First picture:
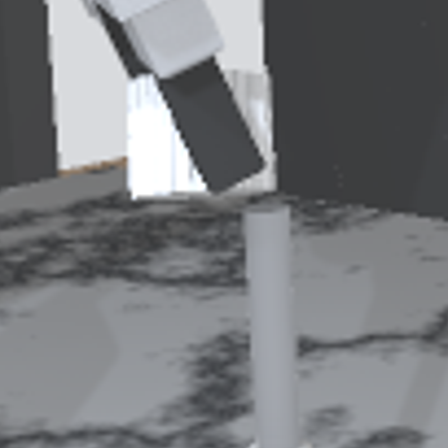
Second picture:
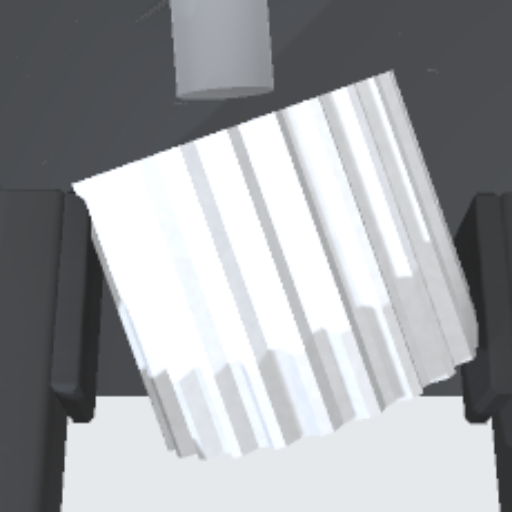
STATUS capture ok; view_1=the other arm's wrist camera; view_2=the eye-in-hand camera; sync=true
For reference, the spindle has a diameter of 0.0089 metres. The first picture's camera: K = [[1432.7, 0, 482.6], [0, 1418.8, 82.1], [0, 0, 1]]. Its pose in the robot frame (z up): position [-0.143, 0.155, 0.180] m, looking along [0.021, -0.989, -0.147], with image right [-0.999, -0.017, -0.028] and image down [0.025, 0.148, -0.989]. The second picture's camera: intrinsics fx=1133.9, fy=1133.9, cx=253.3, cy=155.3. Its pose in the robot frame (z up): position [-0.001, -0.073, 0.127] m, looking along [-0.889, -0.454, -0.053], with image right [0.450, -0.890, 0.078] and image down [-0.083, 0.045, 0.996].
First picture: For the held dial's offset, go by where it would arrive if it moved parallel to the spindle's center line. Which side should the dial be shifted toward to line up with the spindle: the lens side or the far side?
the far side

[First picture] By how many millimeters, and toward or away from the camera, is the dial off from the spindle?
3 mm toward the camera.

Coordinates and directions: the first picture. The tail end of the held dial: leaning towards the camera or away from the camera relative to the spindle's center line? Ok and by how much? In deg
Away, 16°

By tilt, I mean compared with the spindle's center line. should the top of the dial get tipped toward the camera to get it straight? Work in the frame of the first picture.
yes

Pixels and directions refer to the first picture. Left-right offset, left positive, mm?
12 mm
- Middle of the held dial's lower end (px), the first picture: (203, 194)
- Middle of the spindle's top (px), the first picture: (266, 207)
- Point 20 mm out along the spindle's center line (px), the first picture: (261, 107)
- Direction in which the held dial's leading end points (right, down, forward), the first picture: [0.07, 0.99, -0.13]
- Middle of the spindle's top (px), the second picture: (225, 93)
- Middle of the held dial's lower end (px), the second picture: (232, 127)
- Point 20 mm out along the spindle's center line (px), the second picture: (242, 311)
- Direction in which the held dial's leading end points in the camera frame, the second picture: [-0.34, -0.94, -0.03]
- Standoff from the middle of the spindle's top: 0.004 m
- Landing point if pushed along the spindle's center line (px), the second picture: (228, 76)
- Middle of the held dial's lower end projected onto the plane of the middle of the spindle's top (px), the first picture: (205, 215)

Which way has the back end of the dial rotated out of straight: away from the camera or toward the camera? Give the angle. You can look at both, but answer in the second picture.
Away from the camera, 4°

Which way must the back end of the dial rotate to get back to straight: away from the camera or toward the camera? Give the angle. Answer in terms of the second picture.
Toward the camera, 4°
